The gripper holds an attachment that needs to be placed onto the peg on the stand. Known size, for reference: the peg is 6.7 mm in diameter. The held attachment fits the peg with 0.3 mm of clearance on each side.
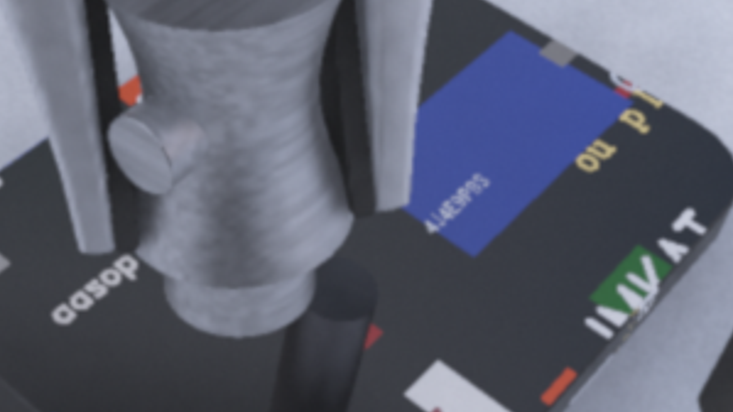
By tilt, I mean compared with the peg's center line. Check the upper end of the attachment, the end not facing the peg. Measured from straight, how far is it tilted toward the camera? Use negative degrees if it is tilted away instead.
-5°
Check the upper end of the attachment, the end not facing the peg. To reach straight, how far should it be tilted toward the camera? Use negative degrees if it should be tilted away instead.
5°
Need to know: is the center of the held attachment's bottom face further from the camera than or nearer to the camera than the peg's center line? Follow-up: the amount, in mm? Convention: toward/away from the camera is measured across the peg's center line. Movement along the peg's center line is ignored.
4.8 mm nearer
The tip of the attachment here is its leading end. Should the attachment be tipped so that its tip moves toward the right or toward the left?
Its tip should move toward the left.
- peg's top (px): x=337, y=288
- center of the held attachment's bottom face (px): x=239, y=283
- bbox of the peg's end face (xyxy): [295, 256, 378, 321]
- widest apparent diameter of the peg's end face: 84 px
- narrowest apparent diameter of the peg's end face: 64 px
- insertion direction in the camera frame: [-0.05, 0.75, 0.66]
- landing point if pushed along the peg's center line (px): x=234, y=313
